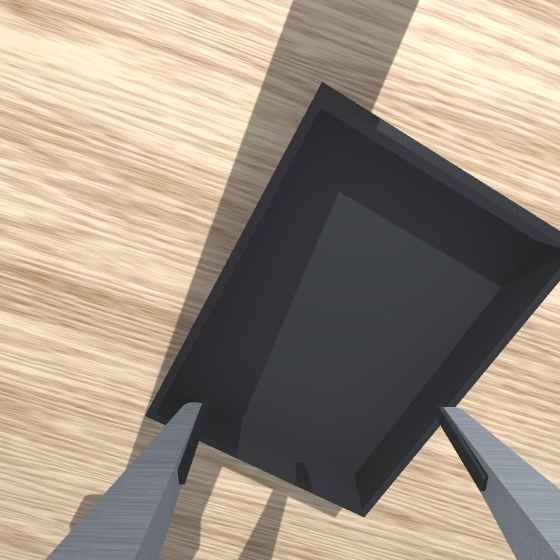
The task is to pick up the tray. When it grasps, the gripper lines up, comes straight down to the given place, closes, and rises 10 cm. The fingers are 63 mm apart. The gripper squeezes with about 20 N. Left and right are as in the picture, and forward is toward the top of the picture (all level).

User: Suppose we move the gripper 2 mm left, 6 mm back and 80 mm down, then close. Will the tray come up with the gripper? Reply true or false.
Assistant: false

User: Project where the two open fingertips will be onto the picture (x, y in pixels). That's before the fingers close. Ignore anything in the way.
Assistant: (237, 316) and (365, 318)

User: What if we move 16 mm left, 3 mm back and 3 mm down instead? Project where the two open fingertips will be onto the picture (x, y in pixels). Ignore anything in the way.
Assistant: (156, 409) and (376, 413)

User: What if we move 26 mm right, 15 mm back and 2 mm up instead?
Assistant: (299, 458) and (525, 462)

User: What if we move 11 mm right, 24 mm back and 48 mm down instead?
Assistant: (261, 385) and (411, 388)

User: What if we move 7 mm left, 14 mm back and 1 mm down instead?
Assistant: (188, 445) and (405, 449)
